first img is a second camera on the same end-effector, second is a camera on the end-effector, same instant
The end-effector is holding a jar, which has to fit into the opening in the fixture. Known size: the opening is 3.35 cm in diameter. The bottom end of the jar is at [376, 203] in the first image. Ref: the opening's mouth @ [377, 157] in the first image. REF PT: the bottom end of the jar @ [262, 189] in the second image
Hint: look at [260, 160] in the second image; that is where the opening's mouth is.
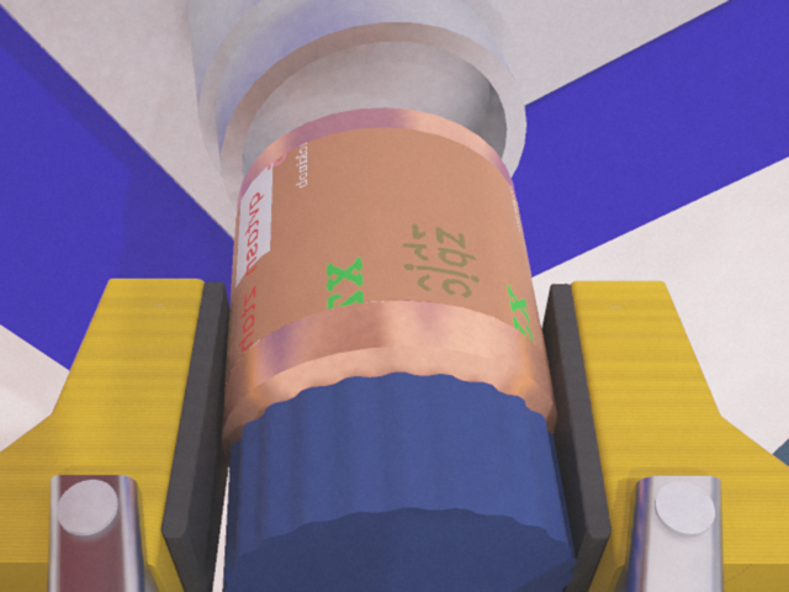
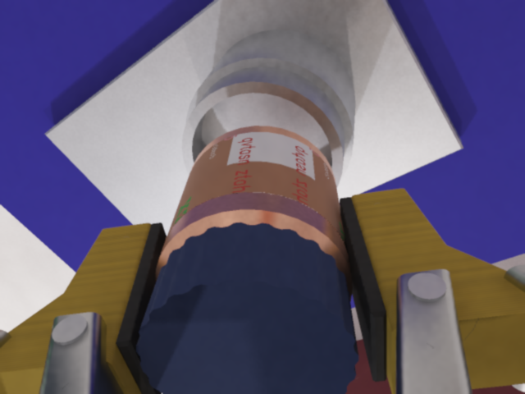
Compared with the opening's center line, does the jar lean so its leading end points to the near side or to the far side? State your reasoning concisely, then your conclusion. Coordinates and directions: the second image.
If it were straight, the jar would be seen about 36° from end-on
It's seen about 31° from end-on
Its back end leans 36 - 31 = 5° to the near side, so its leading end points to the far side
Answer: far side
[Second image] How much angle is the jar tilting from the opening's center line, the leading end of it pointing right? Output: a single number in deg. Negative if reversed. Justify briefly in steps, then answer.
Leading end at [262, 189]
30 mm back along its center line: [253, 283]
If it were straight, that would be at [230, 288]
The difference has a component of 20.4 px right
At about 5.98 px/mm, that's 20.4 / 5.98 = 3.4 mm
Its back end leans asin(3.4 / 30) = 7° that way, so its leading end points left
Answer: -7
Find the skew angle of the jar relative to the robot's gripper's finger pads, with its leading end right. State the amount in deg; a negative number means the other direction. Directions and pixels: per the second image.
3
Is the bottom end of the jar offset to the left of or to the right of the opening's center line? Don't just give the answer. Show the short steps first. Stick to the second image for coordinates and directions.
Leading end at [262, 189], opening at [260, 160]
Gap along the axis ≈ 9.9 mm
Pushed straight in, it lands at [269, 166]
Its miss has a component of 10.7 px right
Scale that way ≈ 4.24 px/mm
Offset = 10.7 / 4.24 = 2.5 mm
Answer: right
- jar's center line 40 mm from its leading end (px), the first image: [396, 522]
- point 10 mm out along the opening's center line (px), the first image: [393, 212]
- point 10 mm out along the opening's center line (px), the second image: [252, 183]
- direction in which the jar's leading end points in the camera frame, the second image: [0.05, -0.54, 0.84]
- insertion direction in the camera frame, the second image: [0.18, -0.58, 0.79]
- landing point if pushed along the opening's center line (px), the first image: [361, 149]
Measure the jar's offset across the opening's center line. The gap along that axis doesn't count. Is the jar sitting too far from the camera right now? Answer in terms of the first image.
No
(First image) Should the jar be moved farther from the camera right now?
Yes
